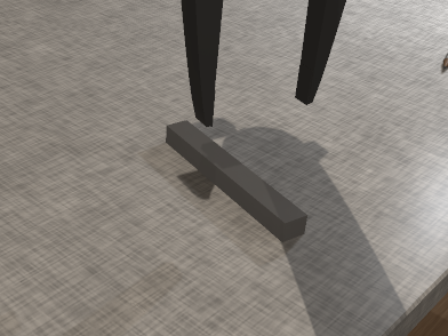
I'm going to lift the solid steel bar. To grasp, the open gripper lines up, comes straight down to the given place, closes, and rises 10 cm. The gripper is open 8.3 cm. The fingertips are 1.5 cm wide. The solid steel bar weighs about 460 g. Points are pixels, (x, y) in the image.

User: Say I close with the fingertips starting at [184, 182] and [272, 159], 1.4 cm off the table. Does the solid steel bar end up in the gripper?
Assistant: Yes
